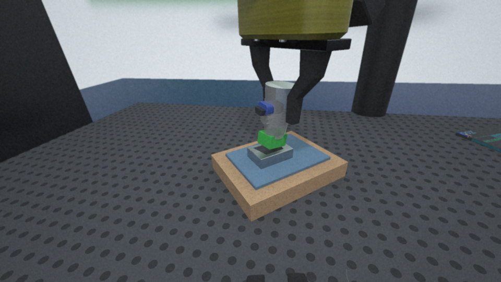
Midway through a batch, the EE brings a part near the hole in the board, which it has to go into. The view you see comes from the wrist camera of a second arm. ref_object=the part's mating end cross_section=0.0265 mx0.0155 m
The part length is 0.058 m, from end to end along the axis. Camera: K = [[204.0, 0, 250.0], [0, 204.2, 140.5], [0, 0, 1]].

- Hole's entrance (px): x=270, y=147
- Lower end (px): x=272, y=144
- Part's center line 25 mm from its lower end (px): x=276, y=120
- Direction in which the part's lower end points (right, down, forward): [-0.08, 0.87, 0.48]
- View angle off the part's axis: 61°
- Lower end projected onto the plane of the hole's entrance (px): x=272, y=149
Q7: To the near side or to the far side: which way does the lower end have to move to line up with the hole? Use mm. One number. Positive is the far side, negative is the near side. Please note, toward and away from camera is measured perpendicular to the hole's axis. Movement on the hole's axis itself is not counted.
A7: 3.6
